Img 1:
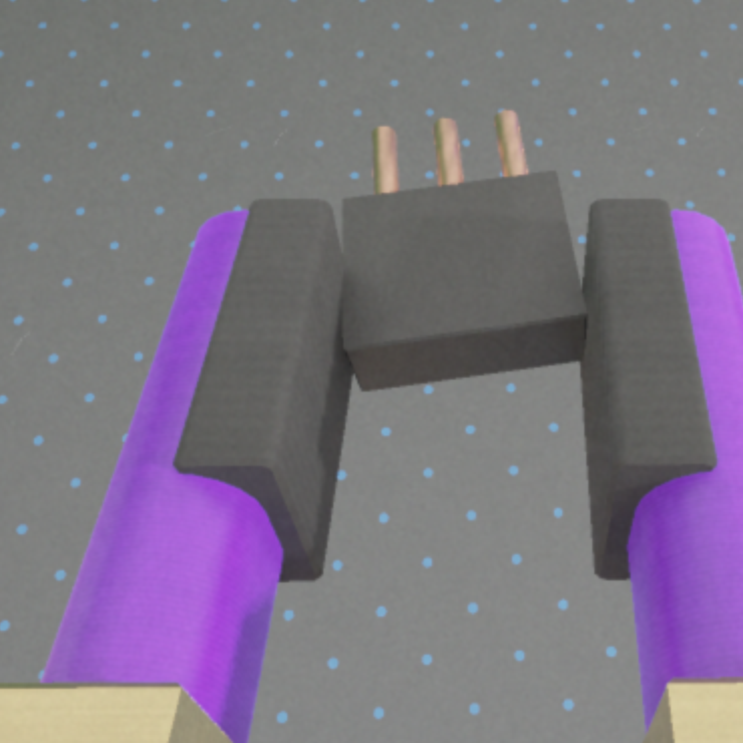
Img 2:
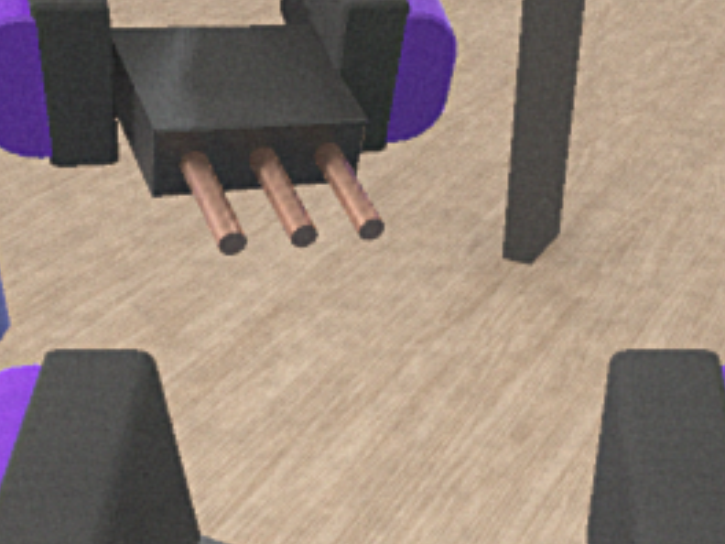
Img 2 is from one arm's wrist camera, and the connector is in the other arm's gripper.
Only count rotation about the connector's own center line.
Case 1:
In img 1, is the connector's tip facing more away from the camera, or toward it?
away
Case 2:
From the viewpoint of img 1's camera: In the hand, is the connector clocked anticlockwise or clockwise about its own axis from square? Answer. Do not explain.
anticlockwise
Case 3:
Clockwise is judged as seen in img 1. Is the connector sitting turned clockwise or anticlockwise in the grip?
anticlockwise
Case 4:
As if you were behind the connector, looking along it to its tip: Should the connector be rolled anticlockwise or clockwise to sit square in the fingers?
clockwise
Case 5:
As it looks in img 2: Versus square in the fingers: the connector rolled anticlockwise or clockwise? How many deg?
clockwise, 4°
